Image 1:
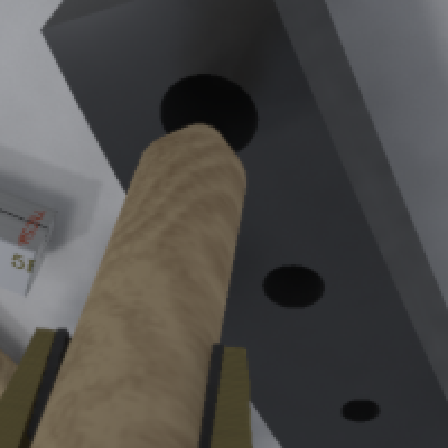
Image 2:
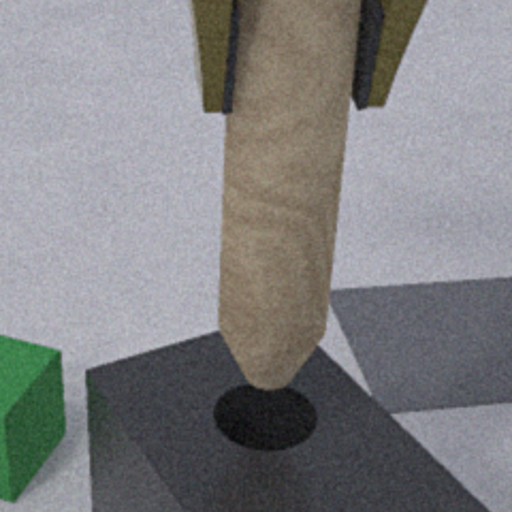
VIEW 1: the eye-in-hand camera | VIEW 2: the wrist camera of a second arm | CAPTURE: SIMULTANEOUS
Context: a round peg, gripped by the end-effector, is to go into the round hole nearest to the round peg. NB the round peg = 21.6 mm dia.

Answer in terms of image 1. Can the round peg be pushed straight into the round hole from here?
Yes. It's lined up and straight, so push it straight in.
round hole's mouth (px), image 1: (208, 117)
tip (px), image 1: (201, 143)
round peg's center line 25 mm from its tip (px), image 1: (182, 213)
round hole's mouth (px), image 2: (265, 415)
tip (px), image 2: (268, 374)
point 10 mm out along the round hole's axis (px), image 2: (268, 377)
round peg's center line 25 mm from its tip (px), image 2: (275, 271)
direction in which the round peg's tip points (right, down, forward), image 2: [-0.03, 0.85, 0.52]
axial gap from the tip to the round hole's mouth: 10.9 mm
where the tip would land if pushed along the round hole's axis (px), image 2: (265, 415)
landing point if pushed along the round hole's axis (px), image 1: (208, 117)
